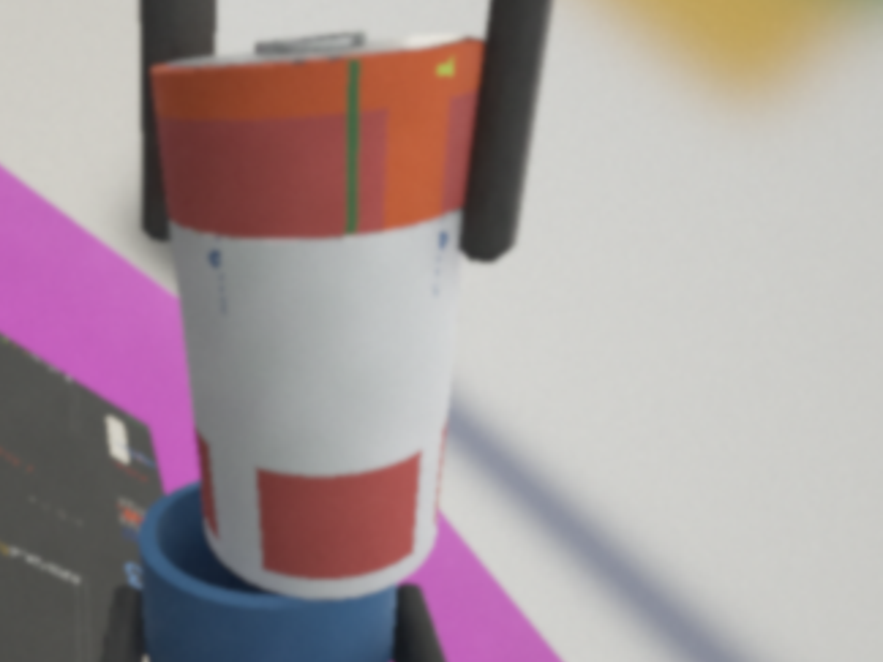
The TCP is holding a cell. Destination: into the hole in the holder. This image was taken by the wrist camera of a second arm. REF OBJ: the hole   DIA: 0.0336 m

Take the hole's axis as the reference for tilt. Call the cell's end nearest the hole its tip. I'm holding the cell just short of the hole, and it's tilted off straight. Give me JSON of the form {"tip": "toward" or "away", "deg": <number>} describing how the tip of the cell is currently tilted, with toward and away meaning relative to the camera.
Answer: {"tip": "away", "deg": 10}

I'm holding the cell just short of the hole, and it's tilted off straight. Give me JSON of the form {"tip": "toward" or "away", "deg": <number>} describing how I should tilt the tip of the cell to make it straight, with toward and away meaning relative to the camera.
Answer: {"tip": "toward", "deg": 10}

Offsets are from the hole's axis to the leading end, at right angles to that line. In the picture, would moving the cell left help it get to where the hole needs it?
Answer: Yes

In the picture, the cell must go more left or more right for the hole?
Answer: More left

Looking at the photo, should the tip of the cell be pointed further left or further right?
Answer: It should be pointed further left.
